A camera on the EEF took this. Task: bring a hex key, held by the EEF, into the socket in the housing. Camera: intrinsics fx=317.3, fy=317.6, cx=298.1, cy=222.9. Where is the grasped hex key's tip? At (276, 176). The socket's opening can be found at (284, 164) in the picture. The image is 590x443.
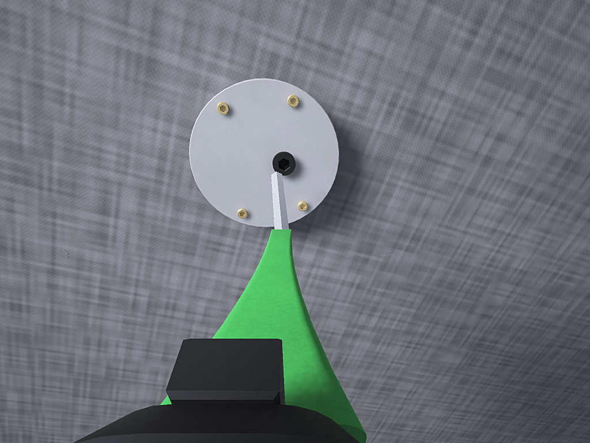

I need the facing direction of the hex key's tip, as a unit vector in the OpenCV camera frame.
[-0.10, -0.56, 0.83]
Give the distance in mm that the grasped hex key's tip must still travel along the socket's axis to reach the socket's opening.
21.1 mm
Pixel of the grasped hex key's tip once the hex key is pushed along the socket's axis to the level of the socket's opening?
(275, 166)
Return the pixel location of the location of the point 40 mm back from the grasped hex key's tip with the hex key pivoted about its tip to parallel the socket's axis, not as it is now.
(280, 204)
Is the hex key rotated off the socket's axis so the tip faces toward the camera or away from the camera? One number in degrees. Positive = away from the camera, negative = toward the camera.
-8
